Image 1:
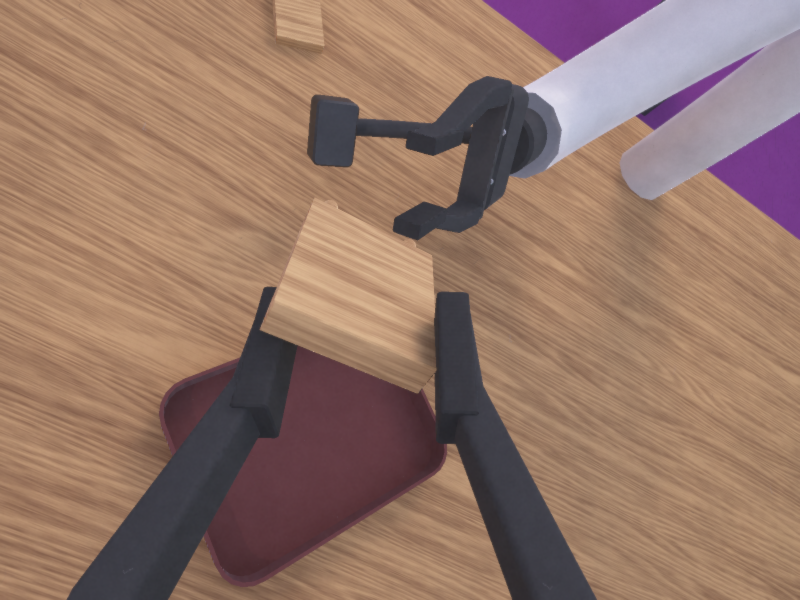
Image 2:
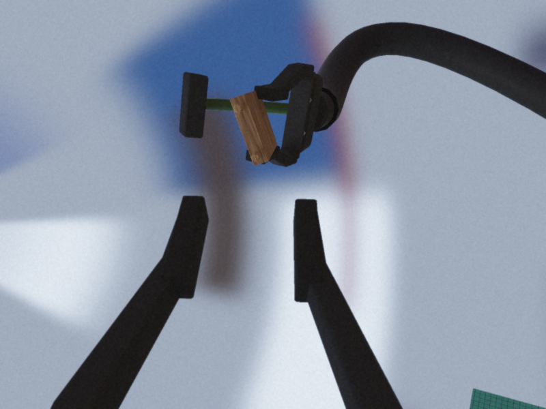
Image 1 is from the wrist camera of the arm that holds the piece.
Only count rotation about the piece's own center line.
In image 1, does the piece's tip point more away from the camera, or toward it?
Away
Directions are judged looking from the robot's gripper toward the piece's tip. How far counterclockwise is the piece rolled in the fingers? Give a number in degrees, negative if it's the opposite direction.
-27.7
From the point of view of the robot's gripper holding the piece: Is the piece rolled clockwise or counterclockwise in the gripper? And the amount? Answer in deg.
27.7° clockwise
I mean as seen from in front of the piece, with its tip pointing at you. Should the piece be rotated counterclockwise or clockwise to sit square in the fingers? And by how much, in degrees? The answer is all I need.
27.7° clockwise
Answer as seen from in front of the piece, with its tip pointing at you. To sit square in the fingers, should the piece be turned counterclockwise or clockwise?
Clockwise
